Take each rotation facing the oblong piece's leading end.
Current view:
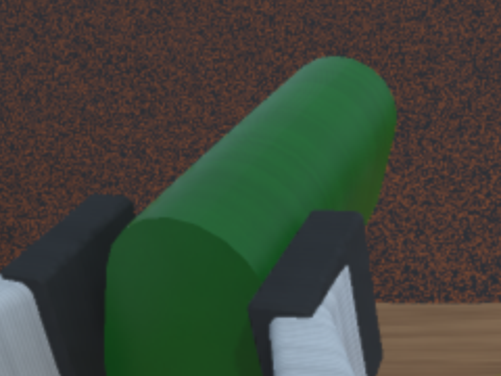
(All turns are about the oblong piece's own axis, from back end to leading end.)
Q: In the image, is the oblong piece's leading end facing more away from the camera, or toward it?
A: away
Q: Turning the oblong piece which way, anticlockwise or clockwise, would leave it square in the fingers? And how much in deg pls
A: clockwise, 18.4 degrees
